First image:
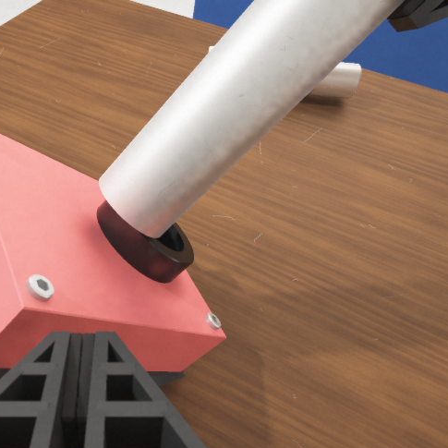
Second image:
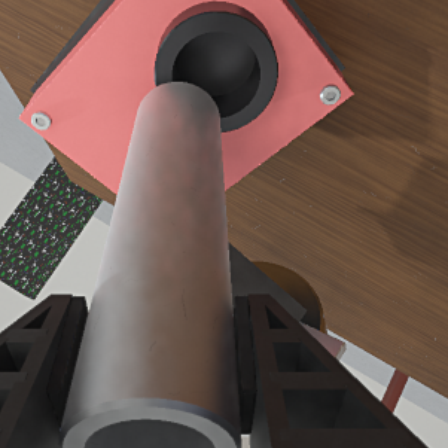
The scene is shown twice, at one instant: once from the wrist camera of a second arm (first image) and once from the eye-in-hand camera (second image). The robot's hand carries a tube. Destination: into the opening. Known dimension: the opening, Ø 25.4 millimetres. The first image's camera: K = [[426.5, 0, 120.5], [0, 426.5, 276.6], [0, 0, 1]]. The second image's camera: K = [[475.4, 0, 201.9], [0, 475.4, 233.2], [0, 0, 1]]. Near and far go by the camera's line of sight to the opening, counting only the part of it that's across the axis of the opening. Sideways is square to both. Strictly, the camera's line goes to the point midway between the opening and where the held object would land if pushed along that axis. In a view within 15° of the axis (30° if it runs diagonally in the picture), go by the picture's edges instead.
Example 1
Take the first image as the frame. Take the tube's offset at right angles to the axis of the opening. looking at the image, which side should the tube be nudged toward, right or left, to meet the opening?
right
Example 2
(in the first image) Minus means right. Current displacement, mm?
9.4 mm
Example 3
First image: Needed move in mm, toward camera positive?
-14.1 mm
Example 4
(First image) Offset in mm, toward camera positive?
14.1 mm
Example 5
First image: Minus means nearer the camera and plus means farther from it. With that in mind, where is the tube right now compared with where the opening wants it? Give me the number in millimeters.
-14.1 mm
